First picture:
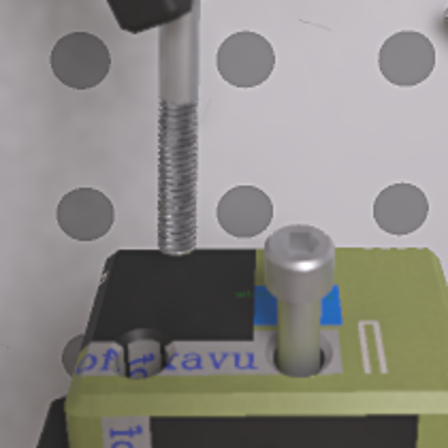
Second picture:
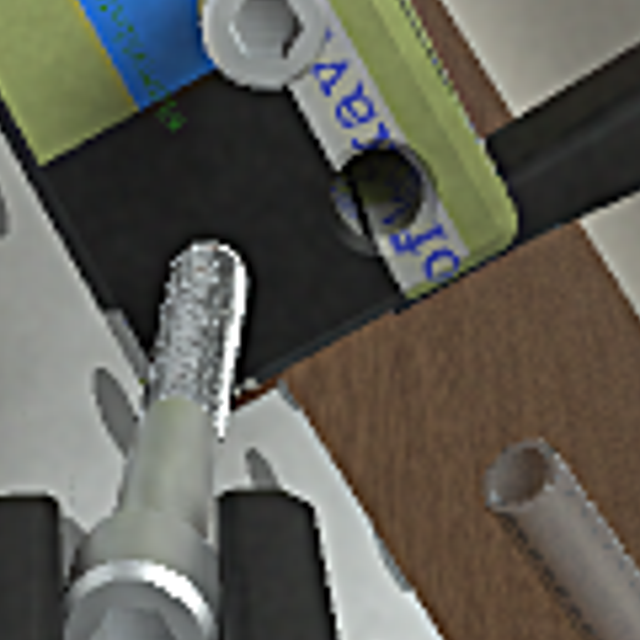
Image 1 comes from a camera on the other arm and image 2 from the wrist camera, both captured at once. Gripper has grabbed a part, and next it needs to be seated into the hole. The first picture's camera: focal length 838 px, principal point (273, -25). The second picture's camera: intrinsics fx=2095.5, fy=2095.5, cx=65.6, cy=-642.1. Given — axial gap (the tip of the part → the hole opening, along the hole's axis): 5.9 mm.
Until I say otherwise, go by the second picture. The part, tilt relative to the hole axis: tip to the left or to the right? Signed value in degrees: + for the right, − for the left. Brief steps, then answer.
Tip at (210, 278)
30 mm back along its center line: (155, 550)
If it were straight, that would be at (241, 532)
The difference has a component of 88.6 px to the left
At about 19.95 px/mm, that's 88.6 / 19.95 = 4.4 mm
Its tail end leans asin(4.4 / 30) = 8° that way, so its tip points to the right
Answer: +8
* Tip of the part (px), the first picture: (176, 246)
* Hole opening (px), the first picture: (141, 353)
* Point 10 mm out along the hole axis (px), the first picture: (136, 280)
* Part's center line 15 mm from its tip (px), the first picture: (178, 133)
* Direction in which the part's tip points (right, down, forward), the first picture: [-0.03, 0.98, 0.18]
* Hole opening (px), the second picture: (380, 197)
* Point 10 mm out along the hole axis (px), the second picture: (402, 259)
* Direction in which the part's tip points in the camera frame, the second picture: [0.16, -0.02, 0.99]
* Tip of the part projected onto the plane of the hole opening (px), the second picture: (205, 241)
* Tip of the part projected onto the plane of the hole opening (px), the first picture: (178, 284)
